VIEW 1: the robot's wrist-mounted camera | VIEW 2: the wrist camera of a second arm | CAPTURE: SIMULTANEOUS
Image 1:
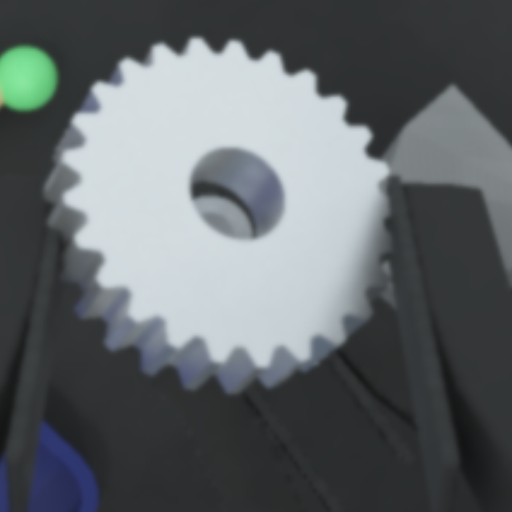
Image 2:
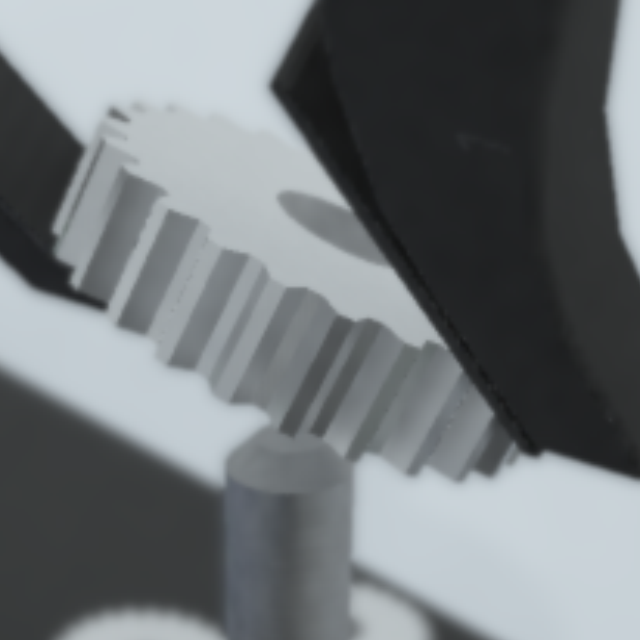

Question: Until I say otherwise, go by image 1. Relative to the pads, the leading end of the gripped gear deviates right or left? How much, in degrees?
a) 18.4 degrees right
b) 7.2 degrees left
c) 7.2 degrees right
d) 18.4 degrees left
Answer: d
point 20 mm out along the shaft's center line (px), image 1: [212, 204]
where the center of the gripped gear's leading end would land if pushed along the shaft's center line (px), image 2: [290, 435]
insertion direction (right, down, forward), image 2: [-0.01, 0.86, 0.51]
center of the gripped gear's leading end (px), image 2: [292, 334]
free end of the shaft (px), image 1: [210, 236]
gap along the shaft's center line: 7 mm
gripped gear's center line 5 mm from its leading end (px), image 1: [229, 202]
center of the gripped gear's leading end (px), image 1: [210, 225]
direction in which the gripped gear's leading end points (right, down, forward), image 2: [-0.43, 0.80, 0.42]
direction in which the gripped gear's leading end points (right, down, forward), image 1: [-0.35, 0.49, 0.80]
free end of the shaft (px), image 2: [290, 436]
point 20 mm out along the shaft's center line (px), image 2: [294, 112]

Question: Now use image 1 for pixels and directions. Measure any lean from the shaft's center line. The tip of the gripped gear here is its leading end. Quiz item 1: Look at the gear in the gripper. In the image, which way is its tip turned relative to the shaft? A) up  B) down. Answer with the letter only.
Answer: B

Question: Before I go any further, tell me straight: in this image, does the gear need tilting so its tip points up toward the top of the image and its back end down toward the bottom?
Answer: Yes
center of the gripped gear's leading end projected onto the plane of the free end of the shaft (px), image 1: [209, 235]
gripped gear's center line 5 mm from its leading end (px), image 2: [329, 261]
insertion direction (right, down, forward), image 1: [-0.04, 0.25, 0.97]
